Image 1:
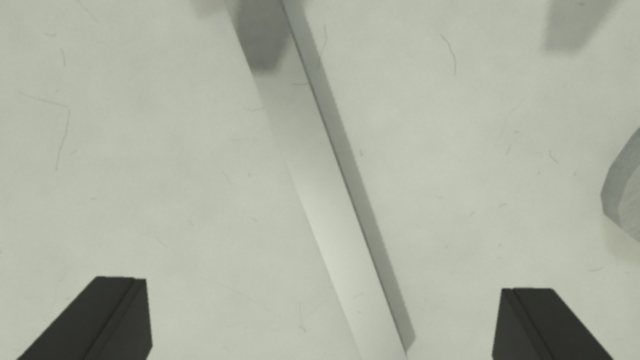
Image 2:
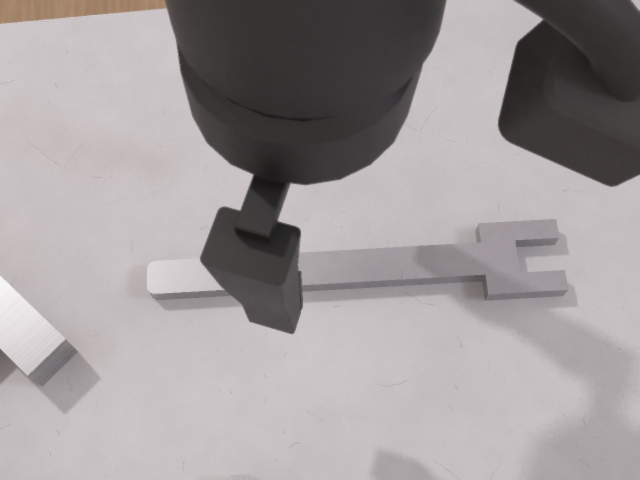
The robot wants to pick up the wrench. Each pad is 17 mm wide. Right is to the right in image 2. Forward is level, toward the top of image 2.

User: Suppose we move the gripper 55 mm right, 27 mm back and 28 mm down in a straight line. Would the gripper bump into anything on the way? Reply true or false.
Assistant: false
